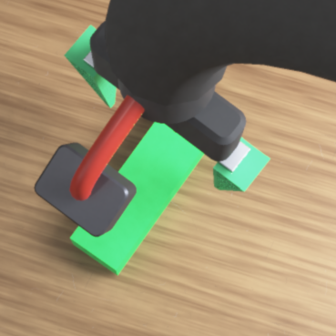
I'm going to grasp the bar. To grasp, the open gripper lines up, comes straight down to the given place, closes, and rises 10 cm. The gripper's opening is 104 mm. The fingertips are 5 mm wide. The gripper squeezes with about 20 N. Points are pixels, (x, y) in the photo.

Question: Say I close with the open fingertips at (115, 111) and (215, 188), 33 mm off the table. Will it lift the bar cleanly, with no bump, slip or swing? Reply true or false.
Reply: false
